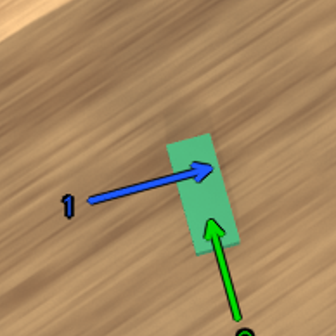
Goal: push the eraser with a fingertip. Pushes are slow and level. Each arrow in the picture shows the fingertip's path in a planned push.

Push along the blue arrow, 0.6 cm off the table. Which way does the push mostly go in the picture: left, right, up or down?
right

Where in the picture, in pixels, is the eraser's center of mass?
(203, 195)

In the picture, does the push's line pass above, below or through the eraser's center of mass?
Above it

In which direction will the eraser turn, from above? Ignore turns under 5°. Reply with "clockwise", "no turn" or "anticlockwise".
clockwise
